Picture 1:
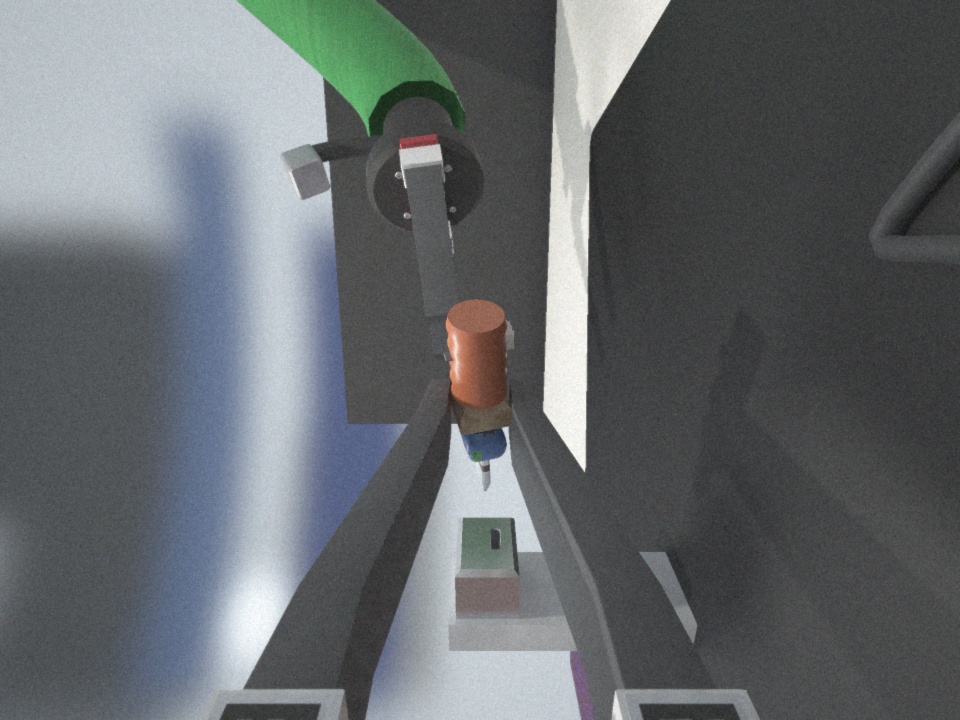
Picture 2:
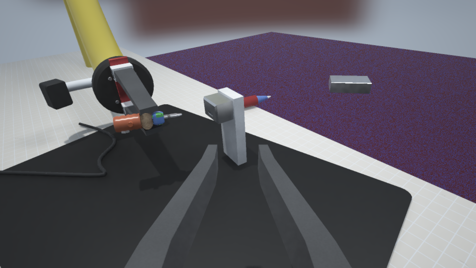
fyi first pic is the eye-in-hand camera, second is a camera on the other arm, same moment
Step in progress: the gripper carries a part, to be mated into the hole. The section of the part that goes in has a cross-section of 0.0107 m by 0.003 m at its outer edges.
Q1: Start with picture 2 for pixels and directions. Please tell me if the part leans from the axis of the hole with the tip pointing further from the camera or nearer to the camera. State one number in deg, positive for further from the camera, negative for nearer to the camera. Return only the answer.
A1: -11
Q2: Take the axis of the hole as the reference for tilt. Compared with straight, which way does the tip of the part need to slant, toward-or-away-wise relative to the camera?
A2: Away from the camera
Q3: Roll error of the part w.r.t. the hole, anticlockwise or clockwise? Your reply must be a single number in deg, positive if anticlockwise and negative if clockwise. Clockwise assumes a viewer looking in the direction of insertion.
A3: 14
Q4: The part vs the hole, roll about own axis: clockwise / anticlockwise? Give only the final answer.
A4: anticlockwise
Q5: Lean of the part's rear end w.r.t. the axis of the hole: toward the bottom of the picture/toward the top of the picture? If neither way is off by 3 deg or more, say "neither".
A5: up
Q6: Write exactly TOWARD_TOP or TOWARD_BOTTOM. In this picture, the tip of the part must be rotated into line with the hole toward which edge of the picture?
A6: TOWARD_TOP
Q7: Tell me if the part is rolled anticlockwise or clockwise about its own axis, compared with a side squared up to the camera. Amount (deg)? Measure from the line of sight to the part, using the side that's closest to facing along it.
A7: Hard to tell from this view: somewhere between 21 deg clockwise and 27 deg anticlockwise. A closer look or another angle would help.
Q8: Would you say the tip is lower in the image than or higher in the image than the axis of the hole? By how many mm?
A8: higher, 8.2 mm
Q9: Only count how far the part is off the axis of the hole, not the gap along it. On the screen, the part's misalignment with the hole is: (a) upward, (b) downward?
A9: (a) upward
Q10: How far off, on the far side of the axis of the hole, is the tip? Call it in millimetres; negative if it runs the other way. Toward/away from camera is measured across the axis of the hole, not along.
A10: 6.1
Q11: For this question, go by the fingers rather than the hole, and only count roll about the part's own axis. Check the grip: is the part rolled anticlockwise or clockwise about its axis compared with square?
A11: anticlockwise
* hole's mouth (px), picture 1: (495, 538)
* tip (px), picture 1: (483, 486)
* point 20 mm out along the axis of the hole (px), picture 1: (496, 494)
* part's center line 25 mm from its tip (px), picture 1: (481, 432)
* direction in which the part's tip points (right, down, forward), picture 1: [0.03, 0.81, 0.58]
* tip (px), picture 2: (181, 114)
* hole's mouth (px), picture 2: (210, 113)
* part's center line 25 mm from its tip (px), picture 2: (158, 117)
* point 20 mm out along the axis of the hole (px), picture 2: (194, 118)
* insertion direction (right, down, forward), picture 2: [0.85, -0.31, 0.43]
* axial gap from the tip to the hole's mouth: 30.3 mm
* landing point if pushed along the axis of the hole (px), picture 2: (206, 107)
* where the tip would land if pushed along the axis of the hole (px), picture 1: (483, 555)
